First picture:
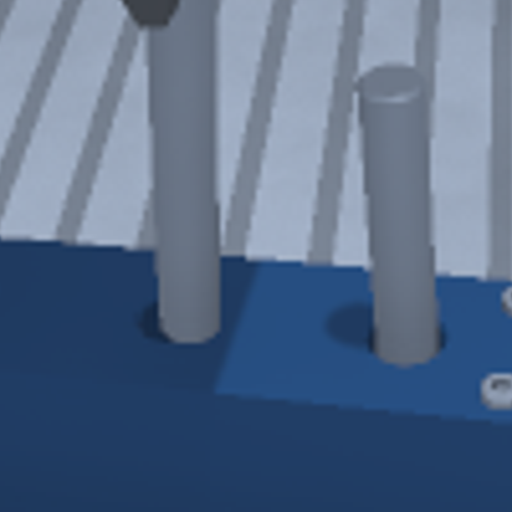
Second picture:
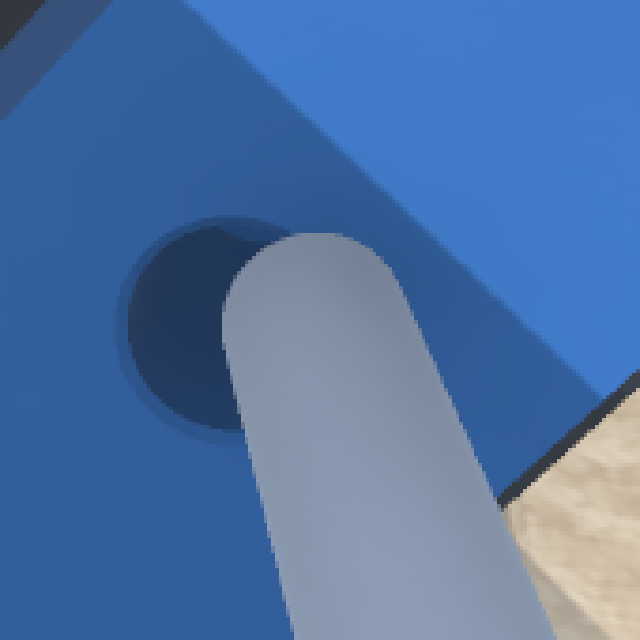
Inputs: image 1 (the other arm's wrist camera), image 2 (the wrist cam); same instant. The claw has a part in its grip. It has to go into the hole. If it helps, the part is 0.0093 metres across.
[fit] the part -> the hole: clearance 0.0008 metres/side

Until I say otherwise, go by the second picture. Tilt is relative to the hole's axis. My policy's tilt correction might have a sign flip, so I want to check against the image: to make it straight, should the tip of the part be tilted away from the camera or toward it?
The tip should be tilted toward the camera.
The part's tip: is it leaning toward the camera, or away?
away
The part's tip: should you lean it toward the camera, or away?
toward
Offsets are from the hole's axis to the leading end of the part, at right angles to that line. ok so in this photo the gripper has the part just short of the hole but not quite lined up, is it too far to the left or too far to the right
too far to the right
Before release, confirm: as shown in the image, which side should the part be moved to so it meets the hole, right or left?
Left
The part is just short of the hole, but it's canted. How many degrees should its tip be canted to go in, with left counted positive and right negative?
-7.9°
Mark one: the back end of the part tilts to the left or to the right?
right
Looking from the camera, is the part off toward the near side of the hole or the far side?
Near side
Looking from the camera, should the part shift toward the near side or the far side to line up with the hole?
Far side
